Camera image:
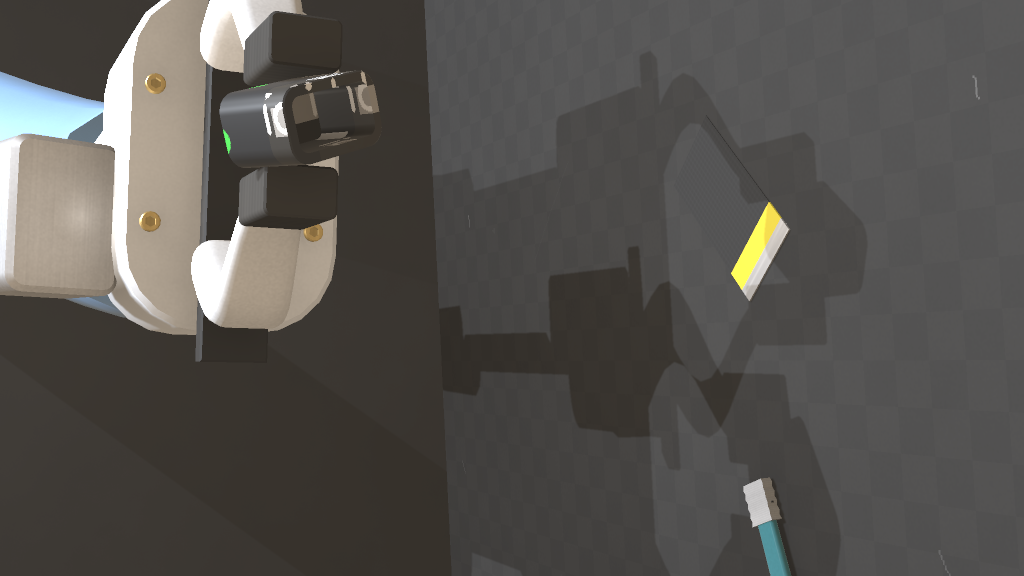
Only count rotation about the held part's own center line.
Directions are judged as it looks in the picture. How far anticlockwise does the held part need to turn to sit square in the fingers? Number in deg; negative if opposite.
-21

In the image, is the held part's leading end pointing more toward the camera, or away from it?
toward

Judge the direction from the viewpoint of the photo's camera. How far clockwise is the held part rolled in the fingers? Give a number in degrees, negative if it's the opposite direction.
-21
